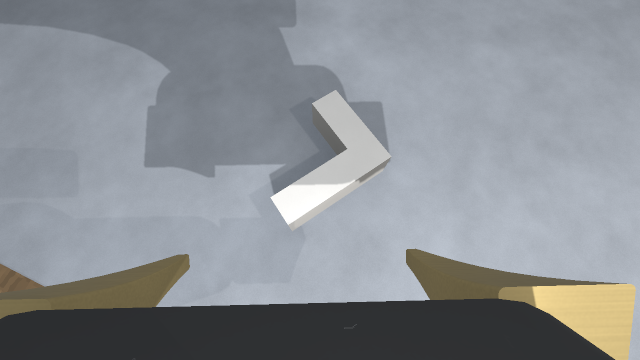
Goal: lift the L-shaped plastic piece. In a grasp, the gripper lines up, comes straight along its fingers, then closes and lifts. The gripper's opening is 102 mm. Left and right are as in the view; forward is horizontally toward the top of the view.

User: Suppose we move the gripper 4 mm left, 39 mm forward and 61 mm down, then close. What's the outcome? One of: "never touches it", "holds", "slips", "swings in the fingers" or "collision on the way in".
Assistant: slips

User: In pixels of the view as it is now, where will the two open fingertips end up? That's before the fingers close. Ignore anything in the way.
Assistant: [230, 208] and [368, 205]

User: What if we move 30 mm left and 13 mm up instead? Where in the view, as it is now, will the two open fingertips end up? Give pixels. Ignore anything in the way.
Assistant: [104, 260] and [344, 254]

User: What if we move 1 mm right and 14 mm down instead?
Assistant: [203, 262] and [399, 257]
